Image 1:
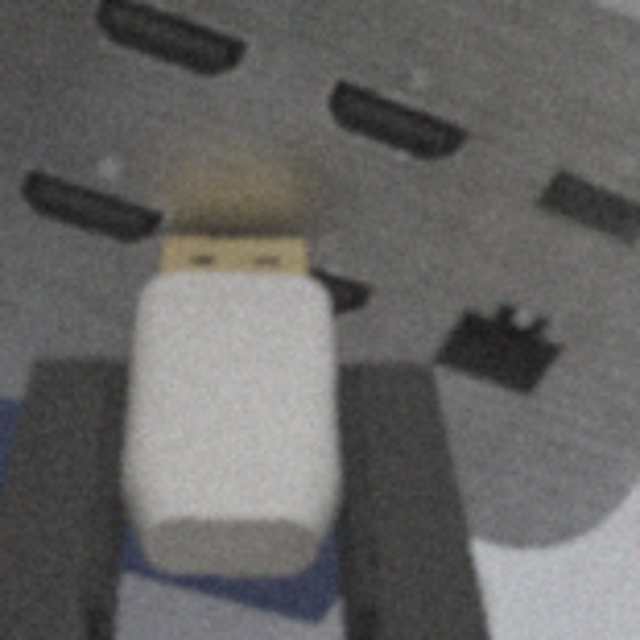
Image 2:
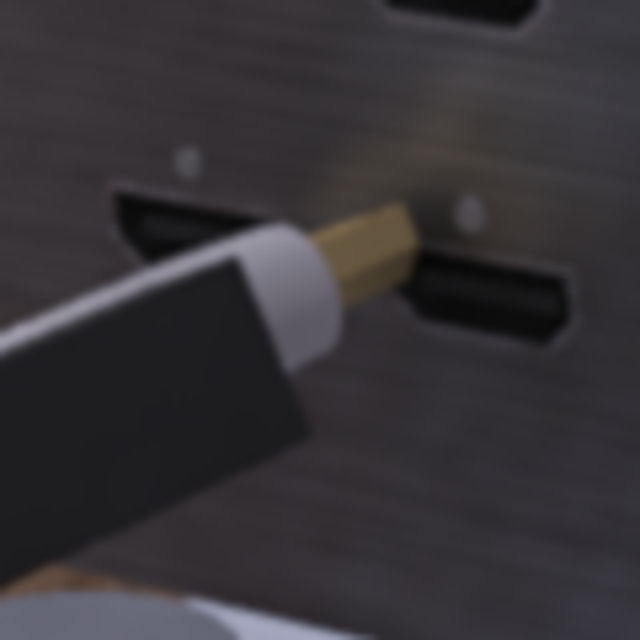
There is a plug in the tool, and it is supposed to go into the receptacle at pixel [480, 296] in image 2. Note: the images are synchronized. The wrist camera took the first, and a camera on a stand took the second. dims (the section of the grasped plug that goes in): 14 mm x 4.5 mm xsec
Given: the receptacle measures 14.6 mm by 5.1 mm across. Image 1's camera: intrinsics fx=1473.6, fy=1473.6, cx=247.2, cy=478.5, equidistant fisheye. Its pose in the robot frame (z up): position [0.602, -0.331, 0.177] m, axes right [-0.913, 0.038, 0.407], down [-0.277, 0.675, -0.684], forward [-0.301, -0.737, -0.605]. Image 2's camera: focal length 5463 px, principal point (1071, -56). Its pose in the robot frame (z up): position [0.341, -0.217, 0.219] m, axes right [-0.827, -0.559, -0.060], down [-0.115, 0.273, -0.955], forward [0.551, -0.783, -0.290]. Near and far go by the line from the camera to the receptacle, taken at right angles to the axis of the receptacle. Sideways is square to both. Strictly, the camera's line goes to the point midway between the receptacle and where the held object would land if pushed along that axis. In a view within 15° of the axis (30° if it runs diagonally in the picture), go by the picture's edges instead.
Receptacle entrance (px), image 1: (303, 283)
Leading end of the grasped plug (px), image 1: (234, 256)
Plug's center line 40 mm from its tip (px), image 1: (230, 532)
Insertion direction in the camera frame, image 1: [-0.04, -0.67, 0.74]
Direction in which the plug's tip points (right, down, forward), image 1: [0.00, -0.66, 0.75]
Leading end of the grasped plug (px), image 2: (347, 260)
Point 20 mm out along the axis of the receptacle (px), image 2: (263, 405)
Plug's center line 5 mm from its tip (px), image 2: (291, 286)
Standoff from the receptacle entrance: 2.4 mm
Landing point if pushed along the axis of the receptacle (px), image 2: (371, 249)
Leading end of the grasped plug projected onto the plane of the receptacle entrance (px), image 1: (233, 243)
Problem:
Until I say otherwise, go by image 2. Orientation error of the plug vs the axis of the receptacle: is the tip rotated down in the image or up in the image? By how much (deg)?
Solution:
Down, 1°
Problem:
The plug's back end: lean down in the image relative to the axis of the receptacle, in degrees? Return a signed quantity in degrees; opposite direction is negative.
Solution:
-1
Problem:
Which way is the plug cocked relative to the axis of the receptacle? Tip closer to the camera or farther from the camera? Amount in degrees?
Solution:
Closer, 2°
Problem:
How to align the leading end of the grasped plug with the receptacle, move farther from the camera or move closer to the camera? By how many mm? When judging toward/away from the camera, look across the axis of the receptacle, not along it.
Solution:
Closer, 6.9 mm
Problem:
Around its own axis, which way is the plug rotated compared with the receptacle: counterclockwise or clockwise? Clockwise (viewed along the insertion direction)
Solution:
Counterclockwise
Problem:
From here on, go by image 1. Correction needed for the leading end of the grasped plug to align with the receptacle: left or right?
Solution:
Right
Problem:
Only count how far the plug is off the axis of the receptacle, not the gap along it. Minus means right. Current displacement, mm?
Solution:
6.8 mm
